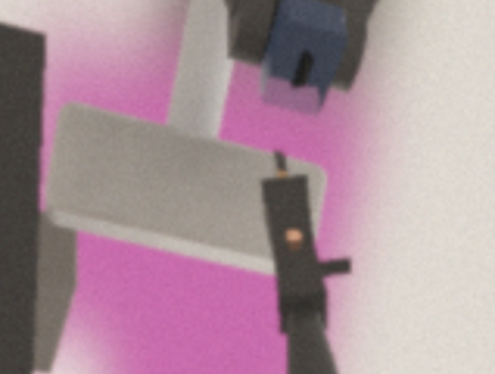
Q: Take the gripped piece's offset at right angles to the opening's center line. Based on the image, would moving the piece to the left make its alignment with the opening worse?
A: Yes
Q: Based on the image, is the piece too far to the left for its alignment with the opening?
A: Yes
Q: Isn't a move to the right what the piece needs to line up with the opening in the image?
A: Yes
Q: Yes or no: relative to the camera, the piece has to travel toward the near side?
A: Yes
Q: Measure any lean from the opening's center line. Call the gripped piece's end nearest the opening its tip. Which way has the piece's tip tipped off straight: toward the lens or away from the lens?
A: Toward the lens, by 7°.
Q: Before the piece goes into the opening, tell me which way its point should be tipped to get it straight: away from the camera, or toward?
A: Away
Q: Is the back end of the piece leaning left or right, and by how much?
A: Right, 4°
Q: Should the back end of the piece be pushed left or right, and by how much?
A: Left, 4°
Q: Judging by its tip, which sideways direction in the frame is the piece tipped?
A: Left
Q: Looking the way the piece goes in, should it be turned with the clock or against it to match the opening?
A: With it
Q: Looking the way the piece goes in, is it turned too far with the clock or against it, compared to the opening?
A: Against it
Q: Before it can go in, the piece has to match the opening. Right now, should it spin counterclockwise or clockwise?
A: clockwise
